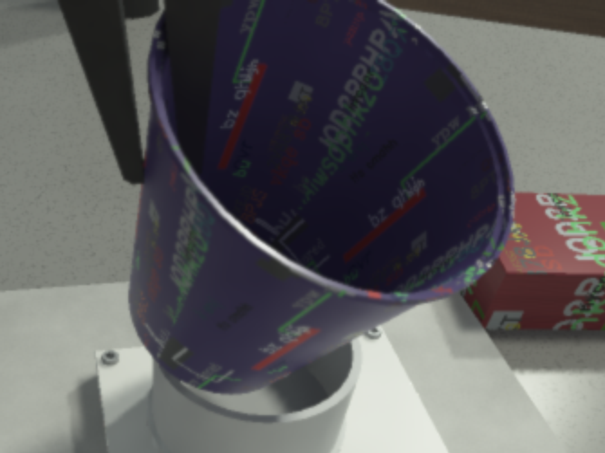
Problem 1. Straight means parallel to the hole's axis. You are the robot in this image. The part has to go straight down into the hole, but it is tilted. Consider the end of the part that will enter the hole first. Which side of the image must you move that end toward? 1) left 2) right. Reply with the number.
2
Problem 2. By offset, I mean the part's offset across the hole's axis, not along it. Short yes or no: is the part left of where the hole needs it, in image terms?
Yes
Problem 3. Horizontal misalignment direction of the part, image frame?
left
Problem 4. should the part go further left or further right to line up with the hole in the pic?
further right
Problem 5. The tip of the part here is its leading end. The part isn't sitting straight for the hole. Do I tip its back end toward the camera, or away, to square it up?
Away
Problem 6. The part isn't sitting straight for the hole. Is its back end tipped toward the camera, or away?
Toward
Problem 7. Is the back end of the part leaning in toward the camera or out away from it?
toward
